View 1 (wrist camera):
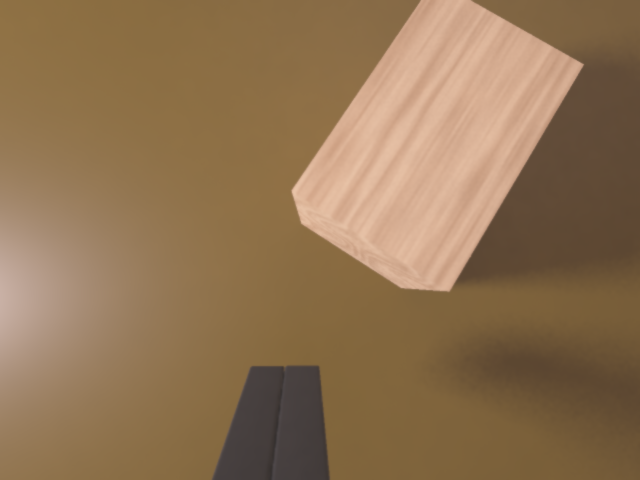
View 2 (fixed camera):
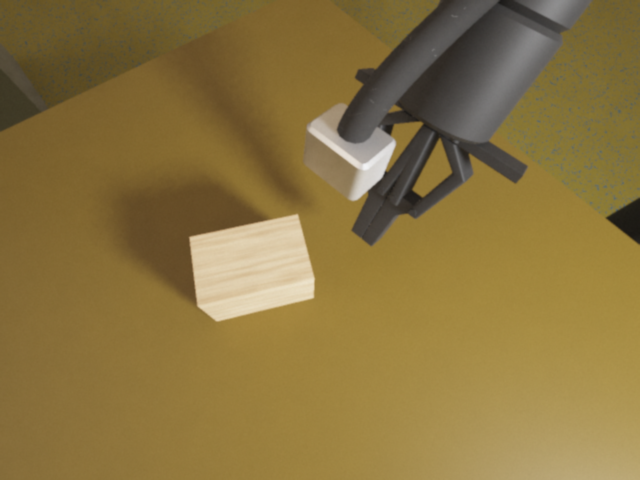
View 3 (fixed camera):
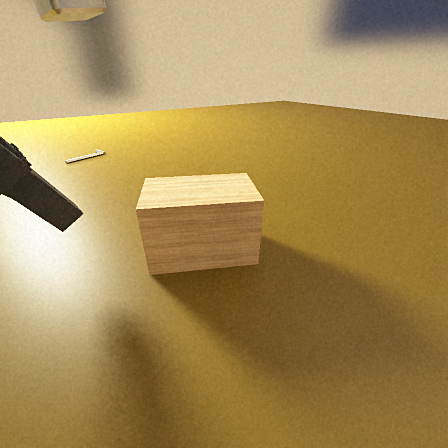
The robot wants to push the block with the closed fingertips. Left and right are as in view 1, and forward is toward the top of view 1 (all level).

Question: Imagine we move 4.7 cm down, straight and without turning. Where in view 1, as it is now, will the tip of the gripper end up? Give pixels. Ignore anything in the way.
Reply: (296, 353)

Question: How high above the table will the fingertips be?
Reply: -0.9 cm

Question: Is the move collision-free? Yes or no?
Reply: No
